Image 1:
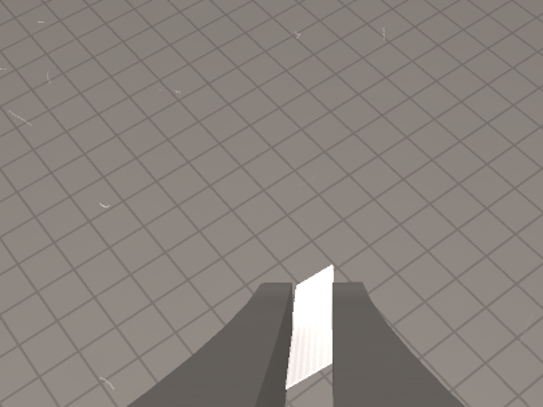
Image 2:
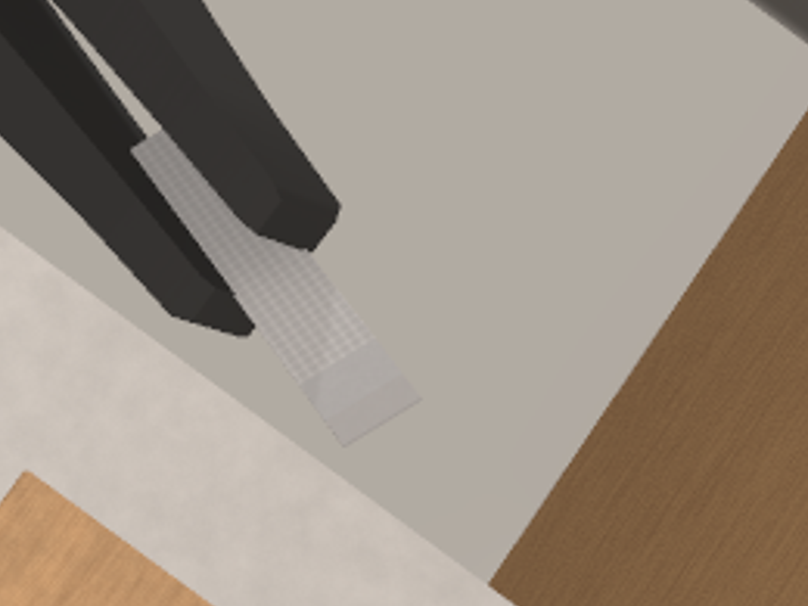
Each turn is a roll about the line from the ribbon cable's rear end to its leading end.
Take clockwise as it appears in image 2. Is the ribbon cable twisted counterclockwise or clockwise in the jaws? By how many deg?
Clockwise, 31.2 degrees
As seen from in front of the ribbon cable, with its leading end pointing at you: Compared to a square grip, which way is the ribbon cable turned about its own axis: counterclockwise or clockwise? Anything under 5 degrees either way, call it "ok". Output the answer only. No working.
Clockwise
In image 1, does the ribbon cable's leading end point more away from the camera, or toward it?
Away
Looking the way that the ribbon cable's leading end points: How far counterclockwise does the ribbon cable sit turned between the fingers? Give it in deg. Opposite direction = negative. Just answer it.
31.2
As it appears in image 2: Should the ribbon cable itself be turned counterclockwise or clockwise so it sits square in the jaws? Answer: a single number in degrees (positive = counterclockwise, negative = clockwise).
31.2
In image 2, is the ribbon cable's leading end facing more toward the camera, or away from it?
Toward
